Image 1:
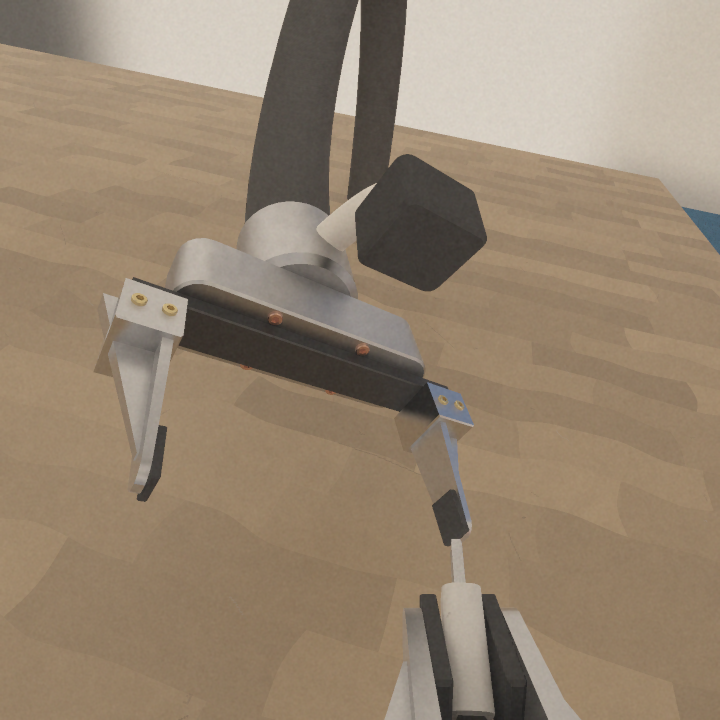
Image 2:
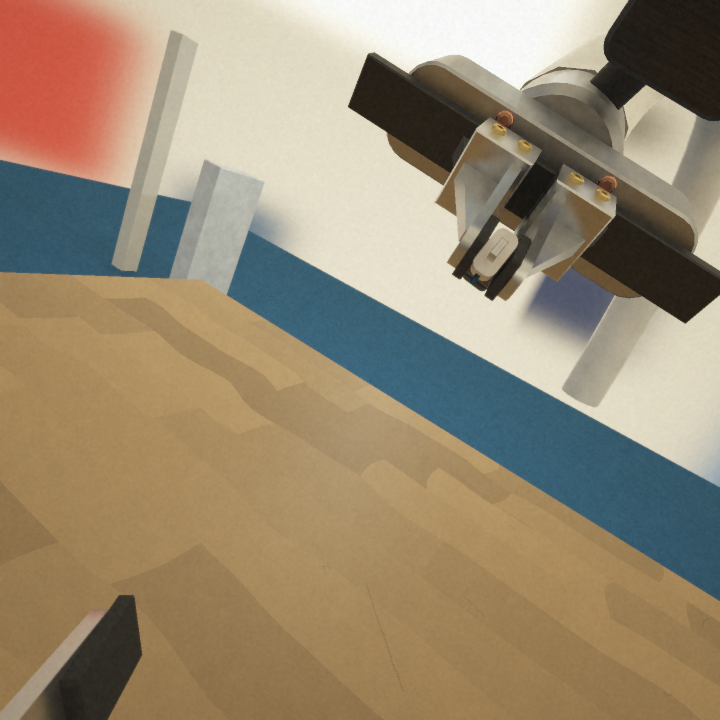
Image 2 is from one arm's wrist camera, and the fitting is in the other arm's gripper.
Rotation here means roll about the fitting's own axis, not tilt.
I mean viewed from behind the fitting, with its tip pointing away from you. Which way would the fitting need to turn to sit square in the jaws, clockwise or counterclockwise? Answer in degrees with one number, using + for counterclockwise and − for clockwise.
-4

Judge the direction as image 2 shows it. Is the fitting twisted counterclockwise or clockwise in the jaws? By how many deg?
clockwise, 4°
